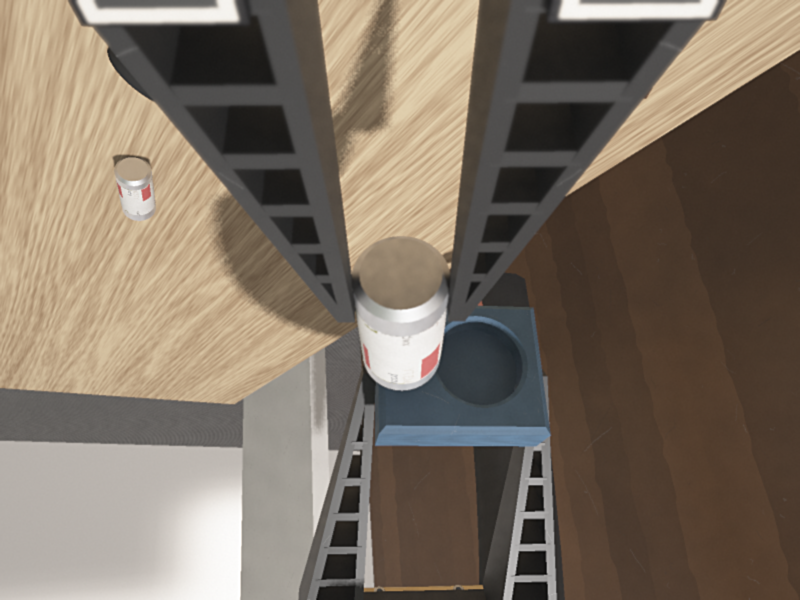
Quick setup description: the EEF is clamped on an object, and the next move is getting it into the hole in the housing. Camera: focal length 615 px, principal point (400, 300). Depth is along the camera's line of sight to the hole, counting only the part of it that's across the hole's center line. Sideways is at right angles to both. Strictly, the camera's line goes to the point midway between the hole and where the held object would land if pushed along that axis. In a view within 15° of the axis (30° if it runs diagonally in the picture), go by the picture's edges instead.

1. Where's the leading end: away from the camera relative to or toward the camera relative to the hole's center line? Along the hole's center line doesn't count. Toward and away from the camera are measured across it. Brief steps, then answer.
Leading end at (401, 356), hole at (480, 360)
Gap along the axis ≈ 6.7 mm
Pushed straight in, it lands at (399, 364)
Its miss has a component of 39.1 px toward the camera
Scale that way ≈ 2.94 px/mm
Offset = 39.1 / 2.94 = 13.3 mm
Answer: toward

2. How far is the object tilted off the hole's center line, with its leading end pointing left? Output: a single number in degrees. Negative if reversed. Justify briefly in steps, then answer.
Leading end at (401, 356)
30 mm back along its center line: (401, 311)
If it were straight, that would be at (415, 312)
The difference has a component of 13.3 px left
At about 3.89 px/mm, that's 13.3 / 3.89 = 3.4 mm
Its back end leans asin(3.4 / 30) = 7° that way, so its leading end points right
Answer: -7

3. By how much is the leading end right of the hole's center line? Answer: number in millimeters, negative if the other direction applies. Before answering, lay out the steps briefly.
Leading end at (401, 356), hole at (480, 360)
Gap along the axis ≈ 6.7 mm
Pushed straight in, it lands at (399, 364)
Its miss has a component of 71.4 px left
Scale that way ≈ 3.22 px/mm
Offset = 71.4 / 3.22 = 22.2 mm
Answer: -22.2

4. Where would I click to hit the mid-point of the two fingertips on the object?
(401, 312)

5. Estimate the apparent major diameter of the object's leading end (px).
63 px

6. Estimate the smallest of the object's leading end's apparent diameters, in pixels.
58 px

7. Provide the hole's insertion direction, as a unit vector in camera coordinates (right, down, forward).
[-0.12, 0.45, 0.88]

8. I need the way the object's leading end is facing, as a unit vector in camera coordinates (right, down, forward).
[0.01, 0.46, 0.89]

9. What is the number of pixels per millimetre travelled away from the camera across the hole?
2.9
